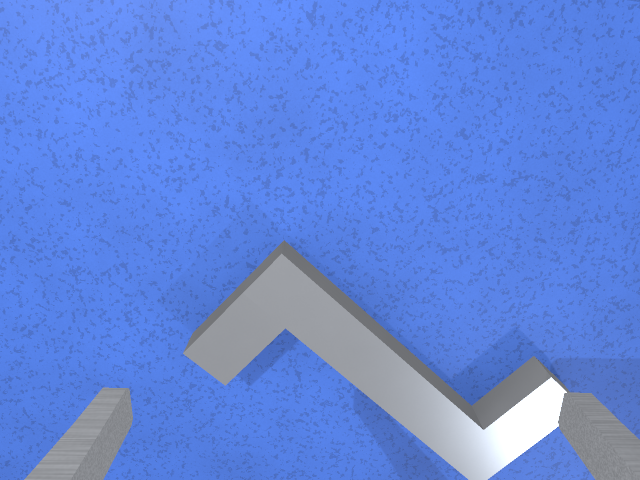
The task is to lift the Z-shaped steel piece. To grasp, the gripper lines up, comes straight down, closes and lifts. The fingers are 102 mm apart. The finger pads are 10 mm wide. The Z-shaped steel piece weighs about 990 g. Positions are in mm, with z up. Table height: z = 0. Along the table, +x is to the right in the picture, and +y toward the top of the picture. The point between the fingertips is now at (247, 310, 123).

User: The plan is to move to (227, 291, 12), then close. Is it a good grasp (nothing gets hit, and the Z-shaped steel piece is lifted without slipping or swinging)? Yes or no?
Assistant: No

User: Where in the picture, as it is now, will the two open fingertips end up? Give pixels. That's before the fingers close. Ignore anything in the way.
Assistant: (177, 285) and (394, 289)

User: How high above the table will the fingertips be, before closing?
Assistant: 12 mm

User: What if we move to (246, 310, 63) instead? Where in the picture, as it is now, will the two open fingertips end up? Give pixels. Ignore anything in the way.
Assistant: (188, 295) and (474, 299)

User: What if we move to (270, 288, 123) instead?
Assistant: (231, 477) and (633, 479)

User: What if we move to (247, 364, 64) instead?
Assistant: (177, 140) and (496, 147)
